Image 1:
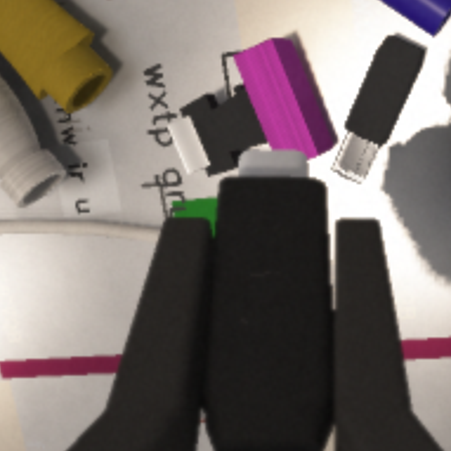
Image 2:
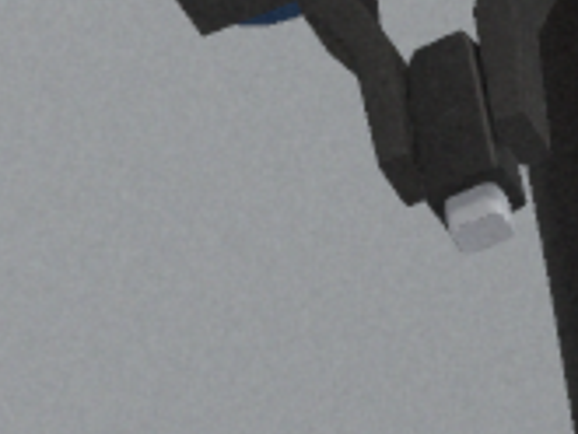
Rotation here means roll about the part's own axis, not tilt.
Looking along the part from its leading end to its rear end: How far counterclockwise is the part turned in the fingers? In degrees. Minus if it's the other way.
3
